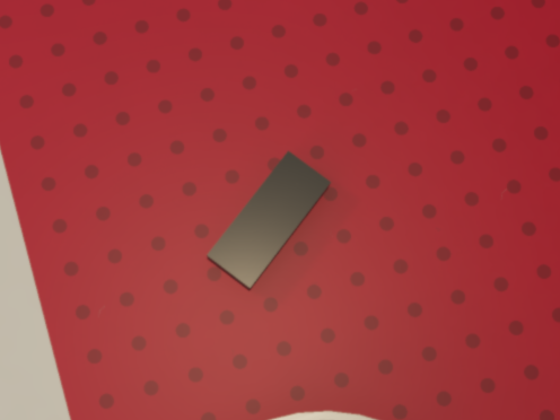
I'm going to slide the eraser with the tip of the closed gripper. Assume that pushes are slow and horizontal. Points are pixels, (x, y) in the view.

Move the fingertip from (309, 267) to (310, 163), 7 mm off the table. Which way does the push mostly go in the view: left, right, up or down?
up

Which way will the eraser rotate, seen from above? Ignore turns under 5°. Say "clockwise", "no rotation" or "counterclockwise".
counterclockwise
